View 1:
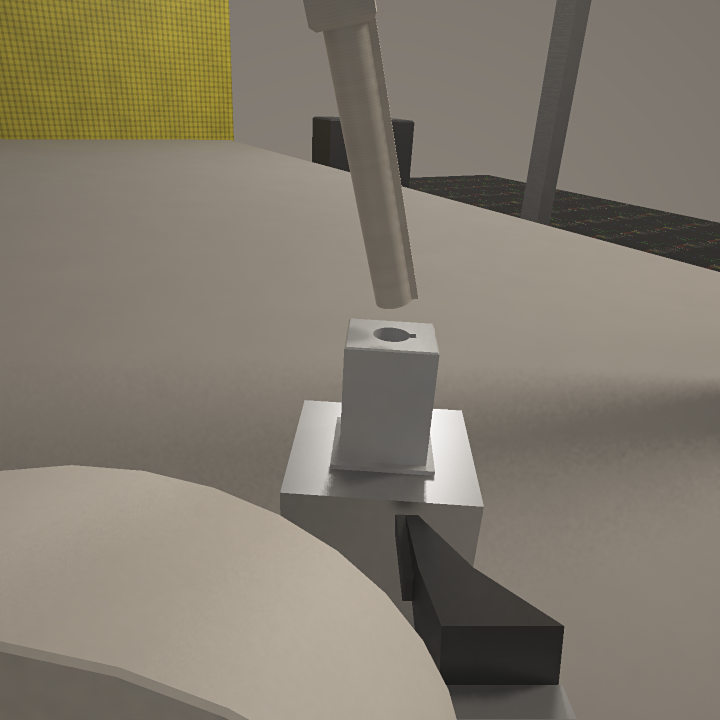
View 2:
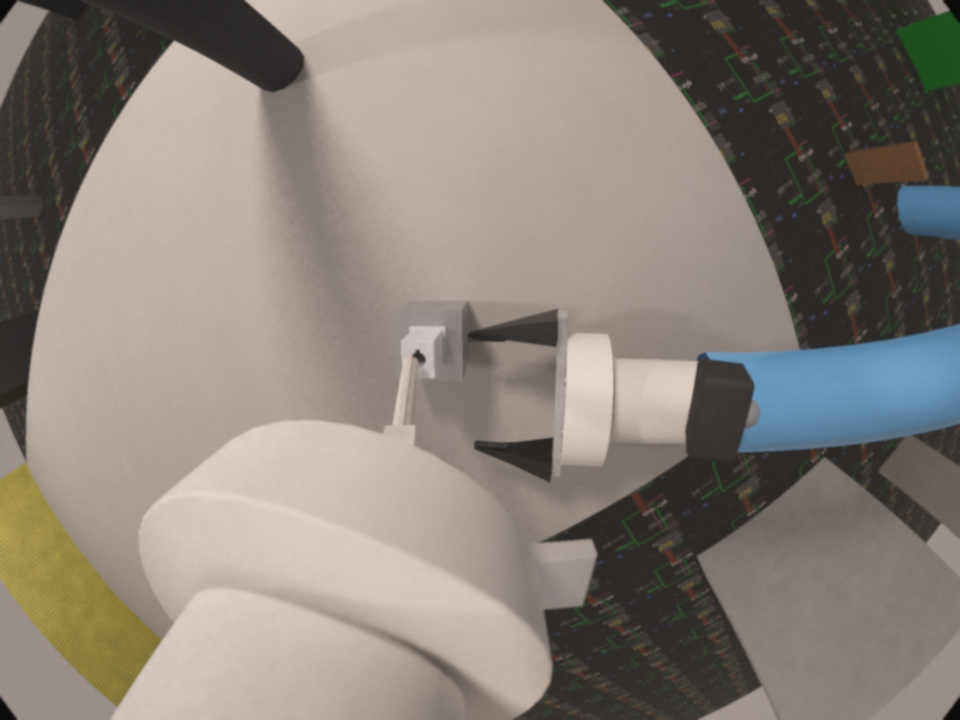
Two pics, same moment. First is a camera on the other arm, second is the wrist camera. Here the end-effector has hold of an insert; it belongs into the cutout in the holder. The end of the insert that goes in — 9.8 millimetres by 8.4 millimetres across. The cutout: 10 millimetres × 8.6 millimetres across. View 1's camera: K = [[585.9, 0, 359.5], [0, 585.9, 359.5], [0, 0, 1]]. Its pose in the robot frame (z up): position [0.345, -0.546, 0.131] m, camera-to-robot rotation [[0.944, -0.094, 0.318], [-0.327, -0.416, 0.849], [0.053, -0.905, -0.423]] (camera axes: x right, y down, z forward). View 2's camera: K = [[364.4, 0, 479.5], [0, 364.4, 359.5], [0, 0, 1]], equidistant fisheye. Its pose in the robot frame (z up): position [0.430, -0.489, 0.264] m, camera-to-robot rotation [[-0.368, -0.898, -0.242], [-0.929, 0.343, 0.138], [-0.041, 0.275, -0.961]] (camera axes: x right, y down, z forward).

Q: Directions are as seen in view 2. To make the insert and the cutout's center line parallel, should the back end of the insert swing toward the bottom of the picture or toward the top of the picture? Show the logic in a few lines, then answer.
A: Tip at [411, 363]
50 mm back along its center line: [403, 425]
If it were straight, that would be at [383, 400]
The difference has a component of 26.8 px toward the bottom of the picture
At about 2.3 px/mm, that's 26.8 / 2.3 = 11.7 mm
Its back end leans asin(11.7 / 50) = 14° that way, so its tip points toward the top of the picture
=> Up
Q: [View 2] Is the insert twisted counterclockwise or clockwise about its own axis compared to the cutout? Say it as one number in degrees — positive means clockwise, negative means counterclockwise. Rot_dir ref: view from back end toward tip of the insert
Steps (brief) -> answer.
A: Across its tip, its midline runs from [403, 364] to [419, 363]
Matched to the cutout, that would run from [403, 364] to [419, 363]
So it's rolled about 0°
=> 0
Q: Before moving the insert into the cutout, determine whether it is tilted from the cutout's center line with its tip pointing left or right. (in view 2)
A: Left
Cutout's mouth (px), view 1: [391, 334]
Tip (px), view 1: [394, 300]
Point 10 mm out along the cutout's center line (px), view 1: [395, 293]
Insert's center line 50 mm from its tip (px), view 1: [351, 60]
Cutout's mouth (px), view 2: [418, 359]
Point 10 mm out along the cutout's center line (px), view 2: [414, 365]
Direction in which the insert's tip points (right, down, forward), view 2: [-0.09, -0.49, 0.87]
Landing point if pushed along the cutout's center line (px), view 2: [414, 359]
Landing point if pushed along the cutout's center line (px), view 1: [391, 331]
